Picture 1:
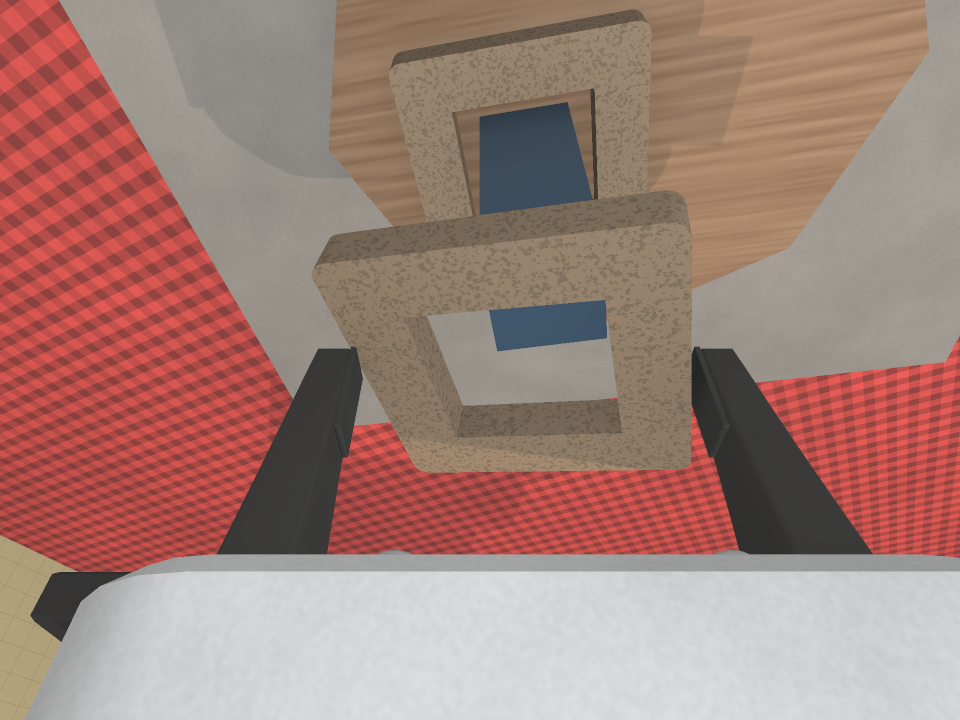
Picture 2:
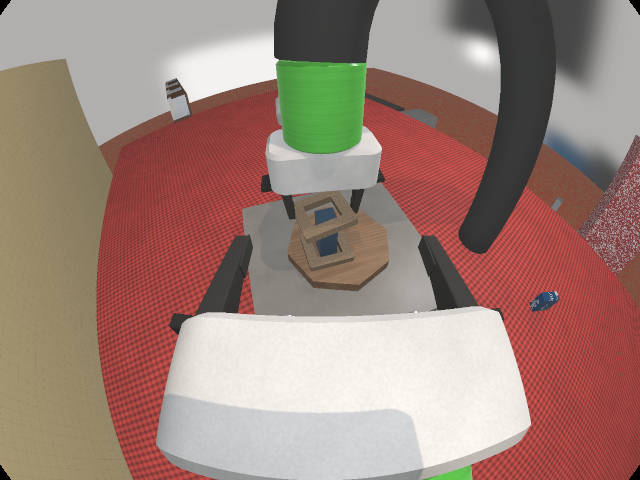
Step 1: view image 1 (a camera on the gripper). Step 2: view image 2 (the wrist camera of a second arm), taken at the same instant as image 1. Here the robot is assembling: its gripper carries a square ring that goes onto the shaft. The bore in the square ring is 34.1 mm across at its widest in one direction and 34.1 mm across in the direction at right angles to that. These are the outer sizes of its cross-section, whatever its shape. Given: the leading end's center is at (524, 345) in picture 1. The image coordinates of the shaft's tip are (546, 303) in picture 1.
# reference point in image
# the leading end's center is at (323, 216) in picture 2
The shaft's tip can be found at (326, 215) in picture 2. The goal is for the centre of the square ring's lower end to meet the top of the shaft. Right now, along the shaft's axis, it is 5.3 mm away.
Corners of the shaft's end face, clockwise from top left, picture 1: (479, 263), (604, 246), (607, 338), (497, 351)
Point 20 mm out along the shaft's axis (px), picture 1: (556, 378)
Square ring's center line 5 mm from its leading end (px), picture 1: (521, 364)
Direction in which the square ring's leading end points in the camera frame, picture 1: [0.15, -0.72, 0.68]
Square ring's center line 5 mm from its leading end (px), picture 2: (322, 213)
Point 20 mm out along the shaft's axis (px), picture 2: (326, 202)
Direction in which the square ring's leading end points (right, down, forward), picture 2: [0.16, 0.61, 0.78]
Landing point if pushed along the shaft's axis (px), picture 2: (323, 219)
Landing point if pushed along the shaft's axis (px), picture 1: (522, 327)
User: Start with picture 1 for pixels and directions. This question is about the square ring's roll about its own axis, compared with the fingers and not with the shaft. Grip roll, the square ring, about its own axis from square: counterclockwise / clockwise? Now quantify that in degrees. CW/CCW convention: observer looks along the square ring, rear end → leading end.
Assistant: Counterclockwise, 14°
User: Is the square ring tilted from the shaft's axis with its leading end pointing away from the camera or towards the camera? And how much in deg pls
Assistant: 0°
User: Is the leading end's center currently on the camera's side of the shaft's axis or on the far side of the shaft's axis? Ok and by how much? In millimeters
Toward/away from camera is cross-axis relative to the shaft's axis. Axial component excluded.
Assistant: Far side, 6 mm
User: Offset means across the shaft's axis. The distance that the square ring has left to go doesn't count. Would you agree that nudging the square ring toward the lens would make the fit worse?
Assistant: No
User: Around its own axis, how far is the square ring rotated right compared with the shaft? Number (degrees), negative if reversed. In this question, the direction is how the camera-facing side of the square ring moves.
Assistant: -4
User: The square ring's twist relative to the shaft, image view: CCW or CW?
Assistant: CCW
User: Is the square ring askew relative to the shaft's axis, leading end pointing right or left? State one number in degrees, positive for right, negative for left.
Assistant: +9
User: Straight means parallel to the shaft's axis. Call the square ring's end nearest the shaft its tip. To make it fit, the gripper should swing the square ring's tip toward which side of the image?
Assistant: Left
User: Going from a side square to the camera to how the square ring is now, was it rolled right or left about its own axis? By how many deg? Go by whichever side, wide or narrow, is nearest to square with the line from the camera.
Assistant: Left, 16°
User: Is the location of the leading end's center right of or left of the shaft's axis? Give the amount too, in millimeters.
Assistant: Left, 5 mm
